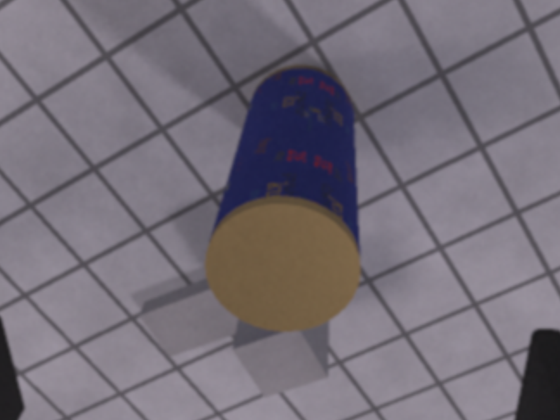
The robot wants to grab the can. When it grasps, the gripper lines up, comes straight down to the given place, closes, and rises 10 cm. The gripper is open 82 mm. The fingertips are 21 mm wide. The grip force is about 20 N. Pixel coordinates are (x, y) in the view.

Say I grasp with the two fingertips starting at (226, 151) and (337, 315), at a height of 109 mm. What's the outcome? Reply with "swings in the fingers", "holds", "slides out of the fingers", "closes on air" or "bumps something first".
holds
